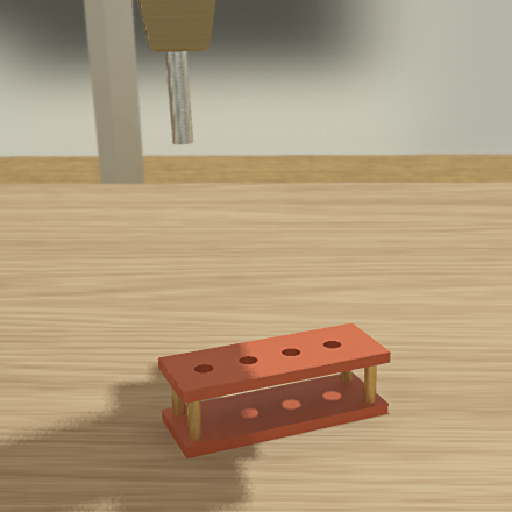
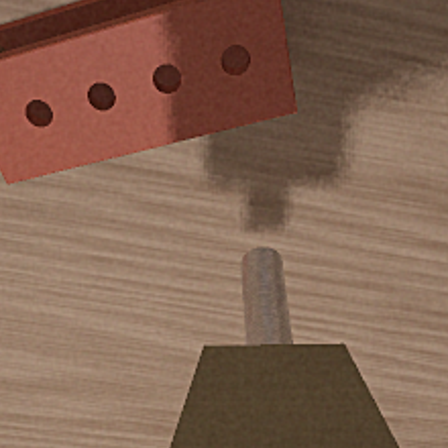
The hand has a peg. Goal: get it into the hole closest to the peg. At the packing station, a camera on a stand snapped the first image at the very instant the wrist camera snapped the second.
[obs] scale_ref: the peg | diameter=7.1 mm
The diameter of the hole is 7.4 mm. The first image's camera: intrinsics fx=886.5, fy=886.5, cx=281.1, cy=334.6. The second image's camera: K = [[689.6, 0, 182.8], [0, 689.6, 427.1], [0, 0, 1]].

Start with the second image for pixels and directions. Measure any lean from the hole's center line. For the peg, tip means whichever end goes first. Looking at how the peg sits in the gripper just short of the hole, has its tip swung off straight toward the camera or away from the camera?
Its tip has swung 2° toward the camera.
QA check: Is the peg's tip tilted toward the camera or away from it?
The tip is tilted 2° toward the camera.
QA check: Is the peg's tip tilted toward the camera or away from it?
The tip is tilted 2° toward the camera.
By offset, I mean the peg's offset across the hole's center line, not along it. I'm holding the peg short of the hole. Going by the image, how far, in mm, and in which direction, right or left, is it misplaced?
3 mm, right
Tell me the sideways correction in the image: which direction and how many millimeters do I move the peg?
Left, 3 mm
